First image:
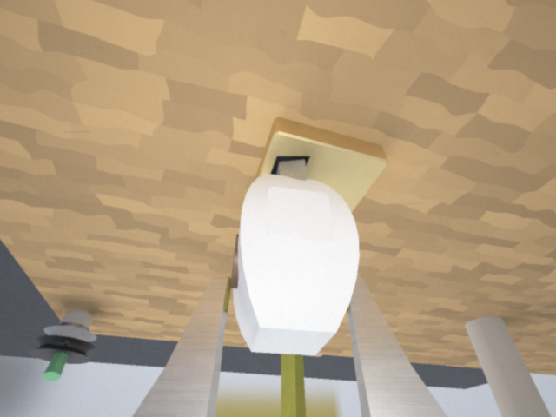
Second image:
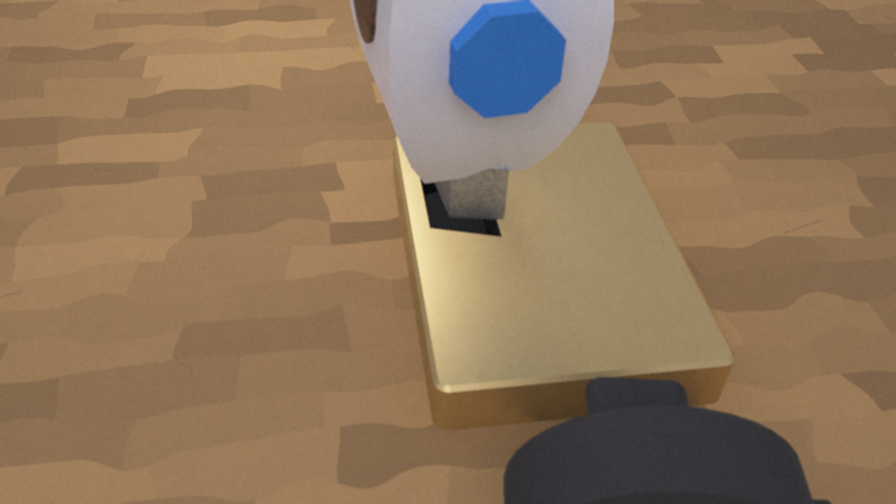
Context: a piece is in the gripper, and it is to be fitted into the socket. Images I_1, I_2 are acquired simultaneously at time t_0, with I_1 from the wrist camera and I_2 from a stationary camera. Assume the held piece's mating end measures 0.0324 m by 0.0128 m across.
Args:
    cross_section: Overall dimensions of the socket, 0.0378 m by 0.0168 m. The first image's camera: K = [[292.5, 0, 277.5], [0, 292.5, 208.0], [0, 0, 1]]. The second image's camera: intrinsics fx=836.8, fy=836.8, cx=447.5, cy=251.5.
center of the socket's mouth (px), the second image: (455, 190)
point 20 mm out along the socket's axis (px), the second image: (458, 124)
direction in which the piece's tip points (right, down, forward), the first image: [0.00, -0.74, 0.67]
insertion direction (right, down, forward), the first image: [0.01, -0.75, 0.66]
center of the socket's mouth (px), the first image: (284, 178)
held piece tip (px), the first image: (286, 179)
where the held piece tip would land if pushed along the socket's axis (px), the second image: (460, 189)
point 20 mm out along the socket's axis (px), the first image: (284, 204)
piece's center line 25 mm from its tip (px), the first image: (287, 213)
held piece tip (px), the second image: (460, 185)

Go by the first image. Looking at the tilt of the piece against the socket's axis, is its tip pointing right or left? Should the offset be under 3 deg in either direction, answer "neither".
neither

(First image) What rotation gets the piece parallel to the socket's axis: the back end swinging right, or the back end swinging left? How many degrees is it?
0 deg

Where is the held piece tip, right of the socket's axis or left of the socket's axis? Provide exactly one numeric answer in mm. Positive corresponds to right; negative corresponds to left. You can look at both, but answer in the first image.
1.4

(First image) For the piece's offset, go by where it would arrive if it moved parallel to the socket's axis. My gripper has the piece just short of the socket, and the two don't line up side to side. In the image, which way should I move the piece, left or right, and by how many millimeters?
Left, 1.4 mm
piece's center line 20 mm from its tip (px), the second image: (463, 118)
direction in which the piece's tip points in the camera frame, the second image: [-0.03, 0.75, 0.67]

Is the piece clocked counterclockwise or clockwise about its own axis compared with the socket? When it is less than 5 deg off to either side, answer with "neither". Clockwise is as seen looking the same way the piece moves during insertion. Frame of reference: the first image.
counterclockwise

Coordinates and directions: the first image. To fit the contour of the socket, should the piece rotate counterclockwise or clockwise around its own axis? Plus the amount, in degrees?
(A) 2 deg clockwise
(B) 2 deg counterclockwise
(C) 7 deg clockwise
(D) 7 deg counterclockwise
C
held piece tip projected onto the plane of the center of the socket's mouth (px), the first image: (286, 178)
